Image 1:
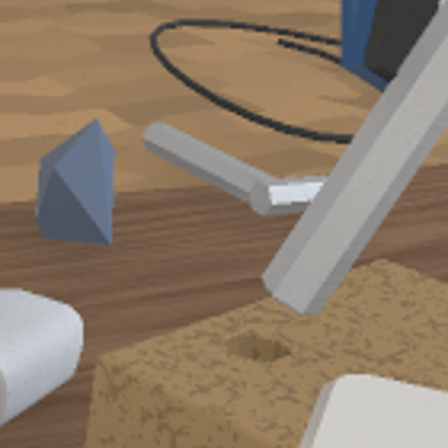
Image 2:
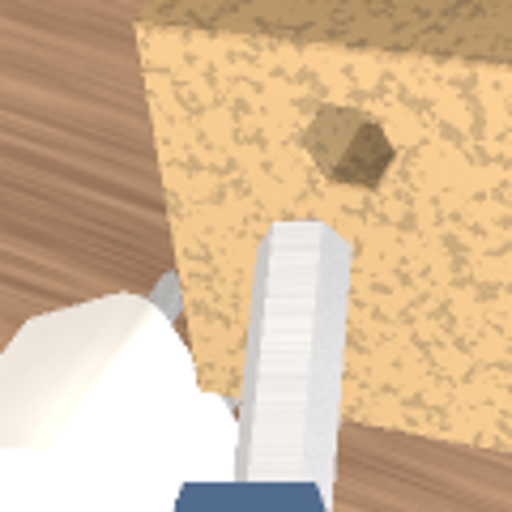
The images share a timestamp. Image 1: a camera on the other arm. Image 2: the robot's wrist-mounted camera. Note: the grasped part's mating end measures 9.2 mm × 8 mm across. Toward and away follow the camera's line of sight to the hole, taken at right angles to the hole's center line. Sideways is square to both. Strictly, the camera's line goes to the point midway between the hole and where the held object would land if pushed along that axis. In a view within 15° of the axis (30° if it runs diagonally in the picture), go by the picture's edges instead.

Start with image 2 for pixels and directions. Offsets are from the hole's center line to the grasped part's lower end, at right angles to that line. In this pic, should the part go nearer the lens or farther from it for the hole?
Nearer

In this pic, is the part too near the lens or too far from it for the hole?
Too far

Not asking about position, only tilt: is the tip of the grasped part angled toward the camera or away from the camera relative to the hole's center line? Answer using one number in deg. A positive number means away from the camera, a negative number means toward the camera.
-8.3

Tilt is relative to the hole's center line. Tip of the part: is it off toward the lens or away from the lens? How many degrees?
Toward the lens, 8.3°
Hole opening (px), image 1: [255, 346]
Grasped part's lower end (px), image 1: [287, 298]
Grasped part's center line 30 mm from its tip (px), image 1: [413, 112]
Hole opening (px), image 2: [345, 148]
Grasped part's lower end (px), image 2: [304, 243]
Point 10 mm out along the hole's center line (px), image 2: [308, 209]
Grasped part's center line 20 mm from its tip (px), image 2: [287, 428]
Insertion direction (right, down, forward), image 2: [0.38, -0.74, 0.56]
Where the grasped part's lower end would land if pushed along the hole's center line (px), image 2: [337, 187]
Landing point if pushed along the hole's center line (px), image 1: [276, 360]

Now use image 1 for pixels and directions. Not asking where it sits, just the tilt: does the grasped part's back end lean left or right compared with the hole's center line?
Right

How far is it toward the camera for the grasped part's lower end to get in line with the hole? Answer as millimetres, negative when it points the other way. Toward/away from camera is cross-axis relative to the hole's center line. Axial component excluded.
-3.4

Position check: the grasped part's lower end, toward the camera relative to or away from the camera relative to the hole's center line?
Toward
